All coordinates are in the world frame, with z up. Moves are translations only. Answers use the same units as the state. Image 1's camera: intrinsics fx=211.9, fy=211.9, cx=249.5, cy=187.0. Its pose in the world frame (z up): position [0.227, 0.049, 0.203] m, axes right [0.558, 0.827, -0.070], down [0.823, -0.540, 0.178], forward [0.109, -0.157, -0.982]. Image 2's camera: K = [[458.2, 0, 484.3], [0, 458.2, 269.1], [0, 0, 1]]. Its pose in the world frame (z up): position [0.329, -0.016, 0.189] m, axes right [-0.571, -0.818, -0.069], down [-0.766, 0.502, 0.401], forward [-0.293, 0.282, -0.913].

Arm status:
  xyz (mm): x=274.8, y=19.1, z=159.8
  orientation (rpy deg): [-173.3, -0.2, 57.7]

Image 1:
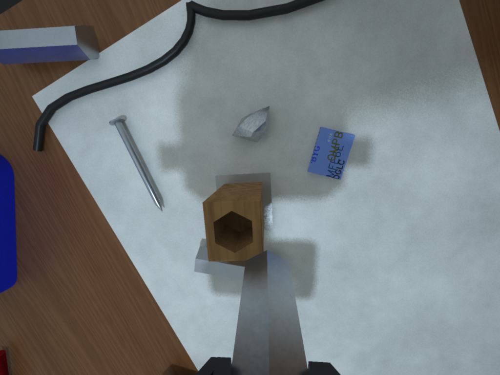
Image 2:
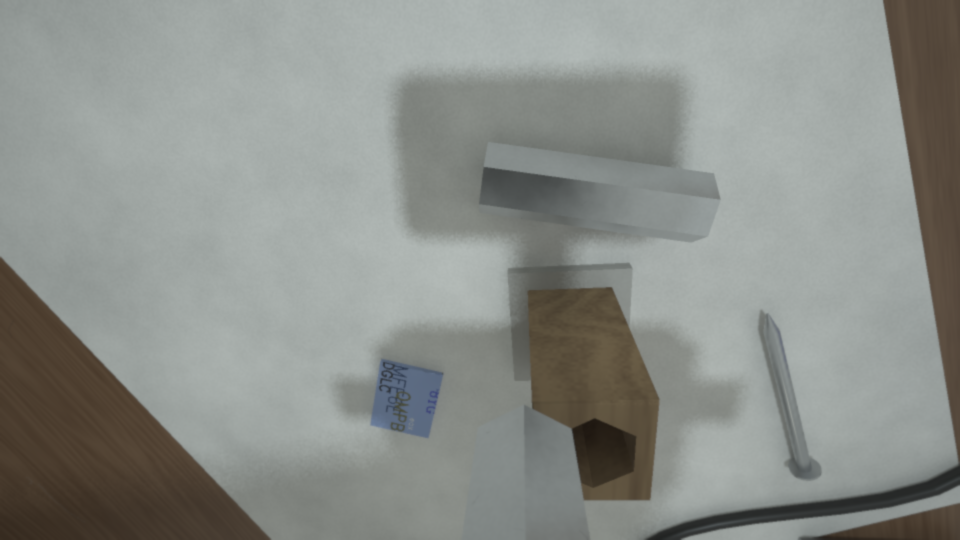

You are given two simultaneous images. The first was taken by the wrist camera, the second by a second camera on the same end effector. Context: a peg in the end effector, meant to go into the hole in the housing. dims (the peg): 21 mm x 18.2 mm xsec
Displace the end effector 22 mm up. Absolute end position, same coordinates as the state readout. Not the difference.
x=274.8, y=19.1, z=181.8

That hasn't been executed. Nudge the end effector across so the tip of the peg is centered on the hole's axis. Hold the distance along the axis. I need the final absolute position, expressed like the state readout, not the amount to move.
x=255.5, y=12.5, z=159.8
